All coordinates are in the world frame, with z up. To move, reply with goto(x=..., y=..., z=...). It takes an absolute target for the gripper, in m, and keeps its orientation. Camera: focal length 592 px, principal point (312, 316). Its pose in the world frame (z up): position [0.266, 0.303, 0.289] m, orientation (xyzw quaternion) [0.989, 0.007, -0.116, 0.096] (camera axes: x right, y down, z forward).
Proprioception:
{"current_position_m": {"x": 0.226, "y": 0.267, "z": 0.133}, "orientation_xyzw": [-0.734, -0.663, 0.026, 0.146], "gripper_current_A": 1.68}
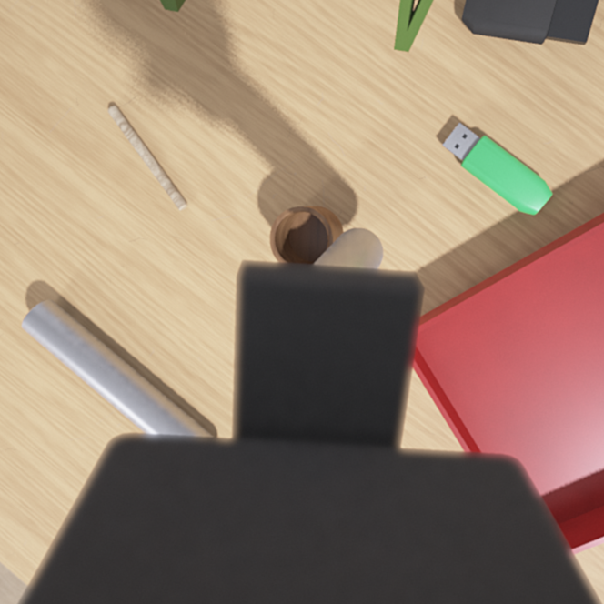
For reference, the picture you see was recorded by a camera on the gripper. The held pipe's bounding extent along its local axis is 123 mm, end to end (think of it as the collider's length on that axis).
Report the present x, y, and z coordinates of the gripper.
{"x": 0.226, "y": 0.267, "z": 0.133}
